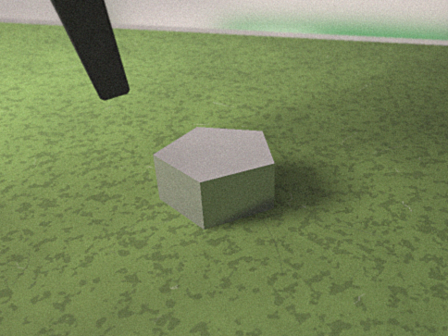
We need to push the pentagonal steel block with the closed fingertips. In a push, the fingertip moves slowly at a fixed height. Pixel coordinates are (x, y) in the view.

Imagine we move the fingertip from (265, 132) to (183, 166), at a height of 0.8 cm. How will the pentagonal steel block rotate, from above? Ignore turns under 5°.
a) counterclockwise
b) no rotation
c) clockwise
a
